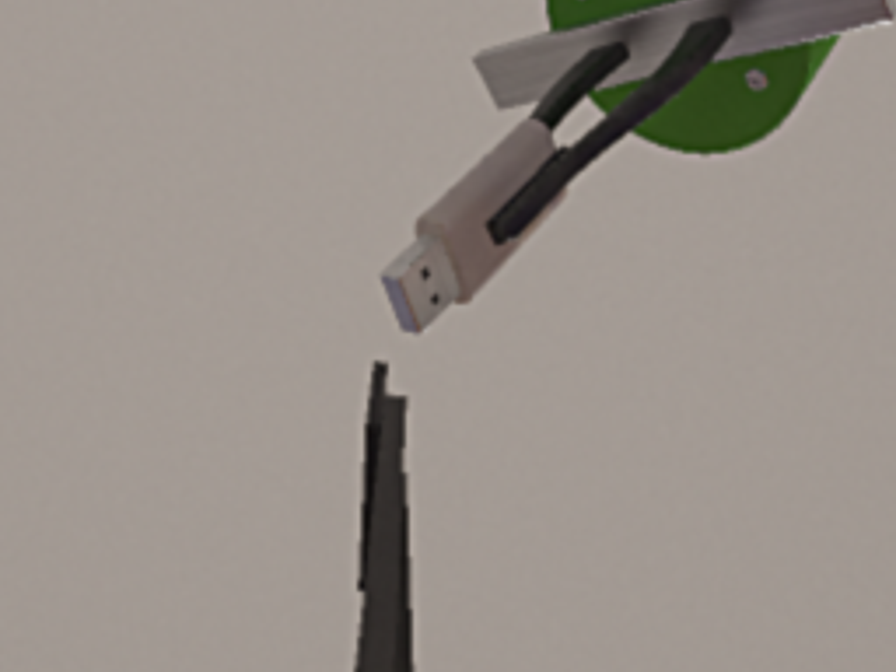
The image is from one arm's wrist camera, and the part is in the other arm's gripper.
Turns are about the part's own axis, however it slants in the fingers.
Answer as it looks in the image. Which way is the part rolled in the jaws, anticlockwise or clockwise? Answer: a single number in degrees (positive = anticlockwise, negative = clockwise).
-11
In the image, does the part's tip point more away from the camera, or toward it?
toward
